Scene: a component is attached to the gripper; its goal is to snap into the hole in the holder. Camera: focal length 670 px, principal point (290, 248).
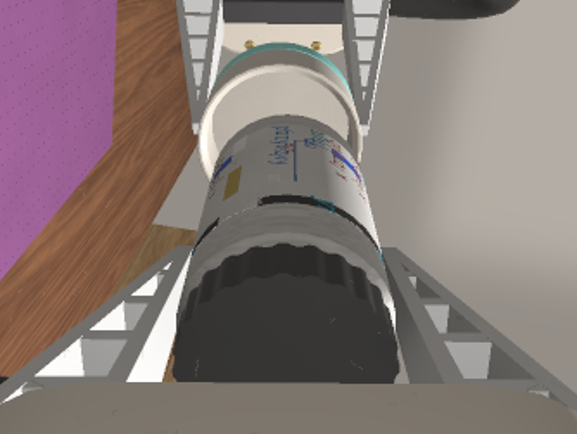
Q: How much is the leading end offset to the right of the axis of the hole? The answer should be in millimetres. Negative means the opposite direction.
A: 2.9

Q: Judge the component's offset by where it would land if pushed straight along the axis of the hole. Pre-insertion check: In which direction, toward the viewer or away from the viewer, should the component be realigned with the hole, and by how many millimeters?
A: Toward the viewer, 4.3 mm

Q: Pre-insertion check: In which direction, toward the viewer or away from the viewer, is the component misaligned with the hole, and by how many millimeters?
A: Away from the viewer, 4.3 mm

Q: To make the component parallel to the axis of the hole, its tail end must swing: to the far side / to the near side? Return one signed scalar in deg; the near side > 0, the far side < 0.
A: 0
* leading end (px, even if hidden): (287, 185)
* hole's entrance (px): (279, 147)
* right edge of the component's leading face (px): (355, 186)
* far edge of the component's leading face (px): (285, 244)
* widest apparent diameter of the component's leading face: 136 px
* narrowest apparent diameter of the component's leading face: 125 px
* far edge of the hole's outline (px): (278, 213)
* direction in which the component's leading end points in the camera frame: [0.00, -0.48, 0.88]
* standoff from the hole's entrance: 23.3 mm
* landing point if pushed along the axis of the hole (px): (287, 158)
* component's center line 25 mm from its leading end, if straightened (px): (287, 219)
